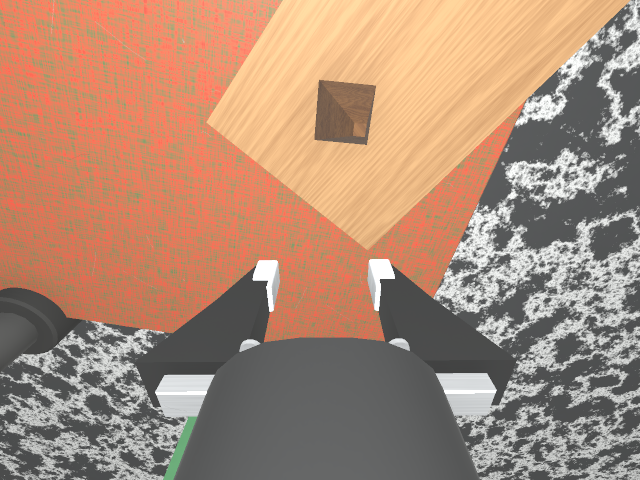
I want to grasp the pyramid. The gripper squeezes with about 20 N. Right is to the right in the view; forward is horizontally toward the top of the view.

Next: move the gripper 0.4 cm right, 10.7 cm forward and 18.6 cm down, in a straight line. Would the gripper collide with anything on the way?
Yes
